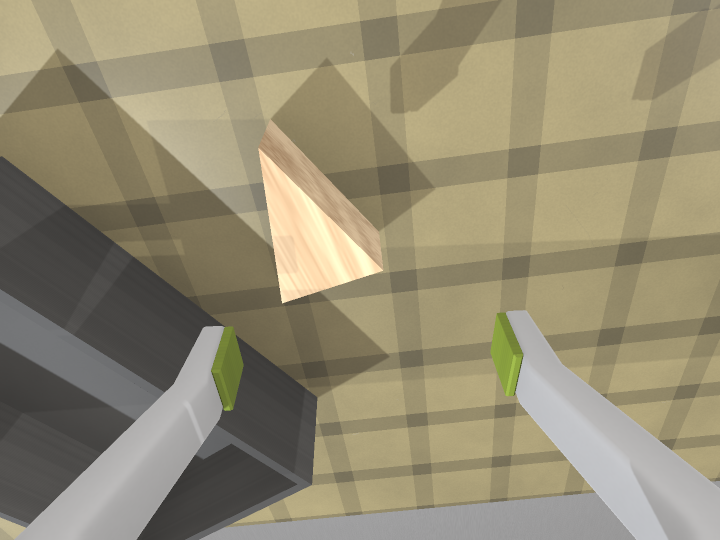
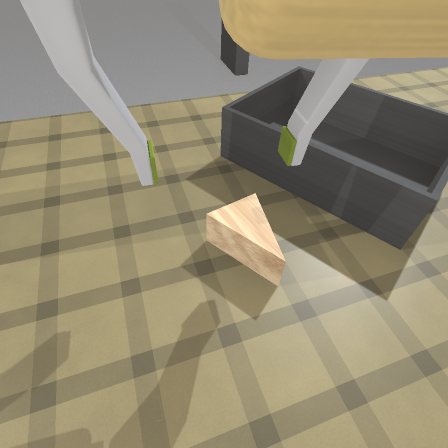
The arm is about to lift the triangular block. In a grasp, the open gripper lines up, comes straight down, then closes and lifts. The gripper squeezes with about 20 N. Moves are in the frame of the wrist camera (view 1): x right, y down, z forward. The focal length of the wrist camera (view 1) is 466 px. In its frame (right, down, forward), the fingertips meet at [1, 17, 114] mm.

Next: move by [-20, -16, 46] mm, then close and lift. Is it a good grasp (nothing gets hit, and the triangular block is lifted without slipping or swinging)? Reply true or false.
true

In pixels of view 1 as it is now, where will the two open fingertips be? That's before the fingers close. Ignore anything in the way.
[214, 277] and [395, 267]

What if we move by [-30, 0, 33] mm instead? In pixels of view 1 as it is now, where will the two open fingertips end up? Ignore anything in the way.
[169, 328] and [366, 318]

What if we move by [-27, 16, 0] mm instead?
[127, 412] and [380, 399]

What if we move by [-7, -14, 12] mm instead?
[226, 285] and [455, 273]
